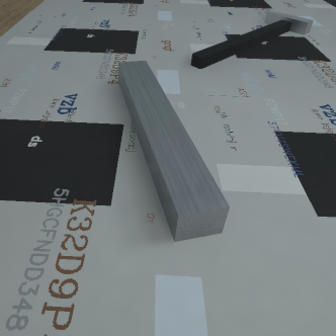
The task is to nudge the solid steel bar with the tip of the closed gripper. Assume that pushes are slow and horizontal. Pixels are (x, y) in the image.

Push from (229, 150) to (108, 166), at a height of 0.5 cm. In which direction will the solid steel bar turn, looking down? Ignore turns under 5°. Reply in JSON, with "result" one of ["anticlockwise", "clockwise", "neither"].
{"result": "clockwise"}
